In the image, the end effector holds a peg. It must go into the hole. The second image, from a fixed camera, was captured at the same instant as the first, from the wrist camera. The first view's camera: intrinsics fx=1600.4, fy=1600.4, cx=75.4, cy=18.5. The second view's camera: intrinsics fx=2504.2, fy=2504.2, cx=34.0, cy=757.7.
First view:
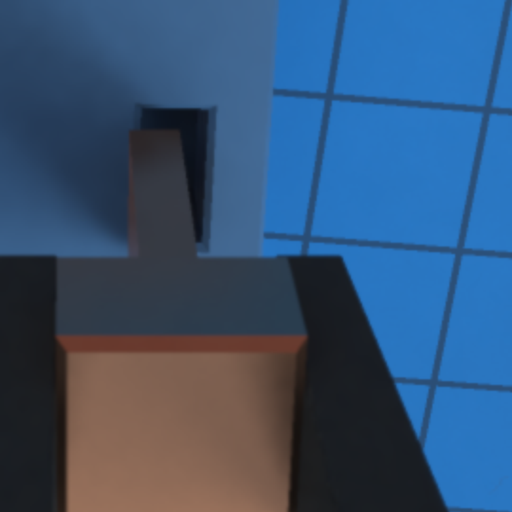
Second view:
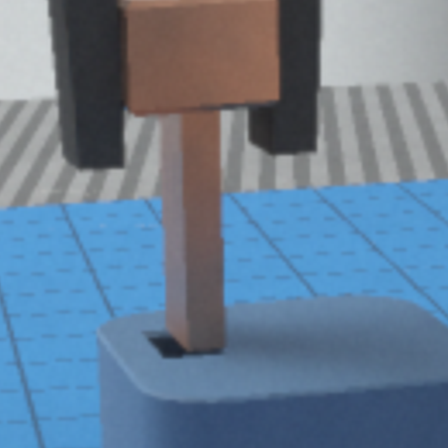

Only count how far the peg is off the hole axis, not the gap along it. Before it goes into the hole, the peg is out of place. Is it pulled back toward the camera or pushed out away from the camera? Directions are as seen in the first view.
Pushed out

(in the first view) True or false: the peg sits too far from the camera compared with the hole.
True

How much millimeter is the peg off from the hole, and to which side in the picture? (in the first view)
2.4 mm to the left

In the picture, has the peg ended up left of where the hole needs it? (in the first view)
Yes
